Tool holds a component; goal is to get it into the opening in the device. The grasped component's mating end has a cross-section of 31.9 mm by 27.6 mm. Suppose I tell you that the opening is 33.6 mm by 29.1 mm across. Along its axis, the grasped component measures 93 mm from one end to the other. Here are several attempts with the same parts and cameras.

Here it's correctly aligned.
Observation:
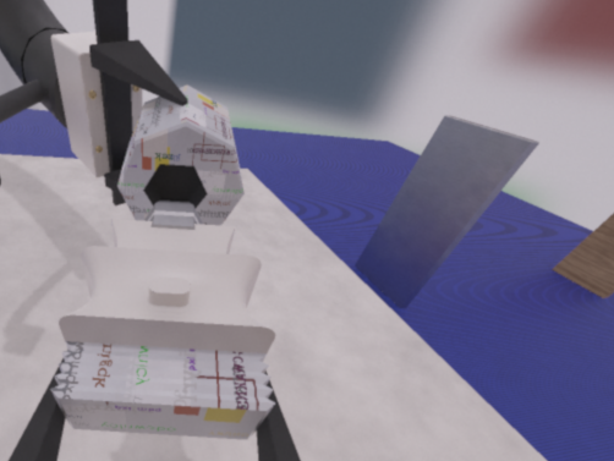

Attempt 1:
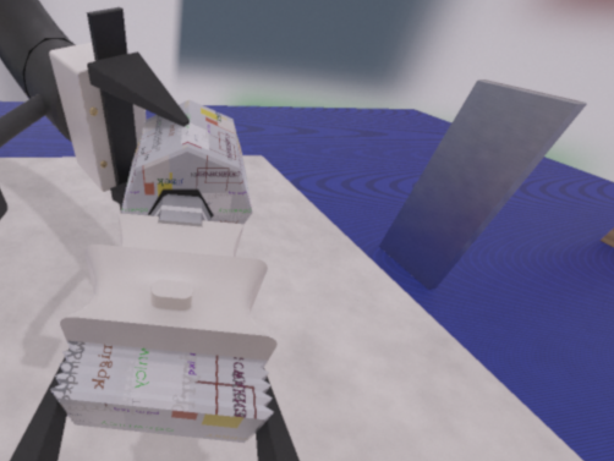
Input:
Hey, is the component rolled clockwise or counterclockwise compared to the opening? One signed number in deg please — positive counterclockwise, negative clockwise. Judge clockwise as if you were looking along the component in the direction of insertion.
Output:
-3.7
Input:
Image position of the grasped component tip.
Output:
(181, 217)
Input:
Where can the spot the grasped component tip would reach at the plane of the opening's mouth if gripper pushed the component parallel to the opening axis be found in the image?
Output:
(182, 199)

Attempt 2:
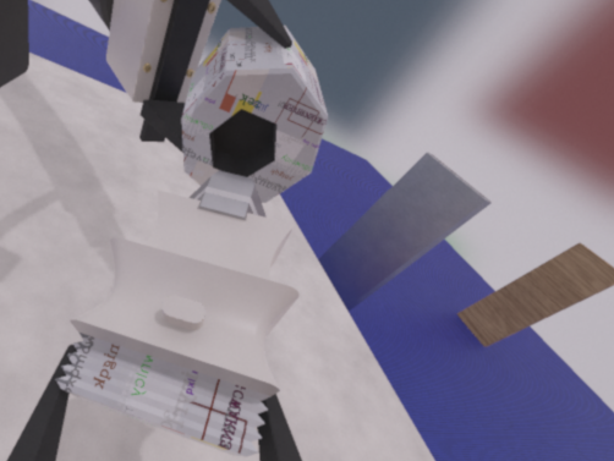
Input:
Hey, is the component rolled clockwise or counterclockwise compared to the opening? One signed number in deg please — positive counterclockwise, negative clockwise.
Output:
16.2
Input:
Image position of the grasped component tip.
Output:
(230, 195)
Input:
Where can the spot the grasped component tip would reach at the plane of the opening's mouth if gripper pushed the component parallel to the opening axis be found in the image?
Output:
(233, 152)
